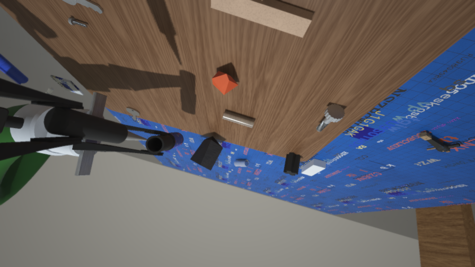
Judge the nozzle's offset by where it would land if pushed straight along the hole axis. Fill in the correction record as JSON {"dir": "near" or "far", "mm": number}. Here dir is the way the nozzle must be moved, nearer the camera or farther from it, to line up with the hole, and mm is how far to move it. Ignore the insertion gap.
{"dir": "near", "mm": 4}
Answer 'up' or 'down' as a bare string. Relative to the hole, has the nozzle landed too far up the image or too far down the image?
up
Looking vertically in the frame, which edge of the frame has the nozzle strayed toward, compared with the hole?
The top edge
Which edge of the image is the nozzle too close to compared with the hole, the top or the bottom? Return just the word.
top
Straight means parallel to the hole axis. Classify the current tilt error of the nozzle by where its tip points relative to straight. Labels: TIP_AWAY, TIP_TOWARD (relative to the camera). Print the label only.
TIP_TOWARD
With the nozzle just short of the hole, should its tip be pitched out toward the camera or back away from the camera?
Back away from the camera
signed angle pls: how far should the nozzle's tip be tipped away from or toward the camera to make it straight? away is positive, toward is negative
+10°
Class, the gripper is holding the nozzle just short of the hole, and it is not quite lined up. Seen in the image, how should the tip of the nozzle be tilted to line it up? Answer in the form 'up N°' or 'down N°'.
up 12°
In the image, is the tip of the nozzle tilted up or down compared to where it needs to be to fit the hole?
down
